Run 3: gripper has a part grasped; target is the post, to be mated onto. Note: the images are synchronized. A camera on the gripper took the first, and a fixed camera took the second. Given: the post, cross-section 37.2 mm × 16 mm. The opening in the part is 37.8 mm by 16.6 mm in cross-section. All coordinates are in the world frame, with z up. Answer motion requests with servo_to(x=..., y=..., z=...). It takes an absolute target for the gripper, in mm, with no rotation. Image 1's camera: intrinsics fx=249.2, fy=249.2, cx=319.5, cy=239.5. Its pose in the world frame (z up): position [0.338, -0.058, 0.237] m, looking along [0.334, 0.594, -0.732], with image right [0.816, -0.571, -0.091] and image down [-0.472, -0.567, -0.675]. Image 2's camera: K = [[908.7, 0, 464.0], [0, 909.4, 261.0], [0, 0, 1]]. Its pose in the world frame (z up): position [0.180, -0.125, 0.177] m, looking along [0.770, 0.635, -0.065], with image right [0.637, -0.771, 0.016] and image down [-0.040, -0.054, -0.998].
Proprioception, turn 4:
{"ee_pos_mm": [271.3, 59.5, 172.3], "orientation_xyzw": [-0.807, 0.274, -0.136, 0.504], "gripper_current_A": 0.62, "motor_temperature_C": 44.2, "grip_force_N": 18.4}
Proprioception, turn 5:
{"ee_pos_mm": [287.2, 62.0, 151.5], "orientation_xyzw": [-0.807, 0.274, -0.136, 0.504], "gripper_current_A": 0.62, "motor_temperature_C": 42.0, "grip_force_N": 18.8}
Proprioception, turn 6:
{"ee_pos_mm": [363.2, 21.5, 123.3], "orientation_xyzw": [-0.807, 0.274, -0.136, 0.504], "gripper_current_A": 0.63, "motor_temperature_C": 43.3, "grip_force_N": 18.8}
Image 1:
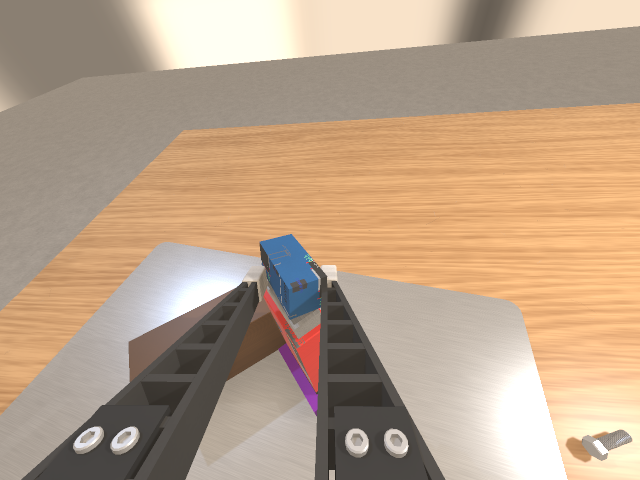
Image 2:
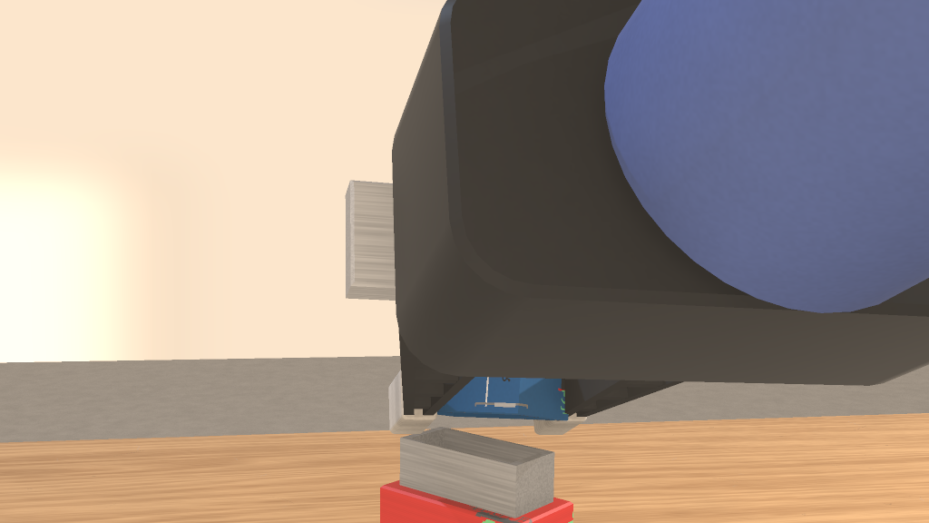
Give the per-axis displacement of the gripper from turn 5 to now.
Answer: [76.0, -40.5, -28.2]

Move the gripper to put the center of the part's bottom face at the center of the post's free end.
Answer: servo_to(x=361.1, y=22.0, z=116.2)
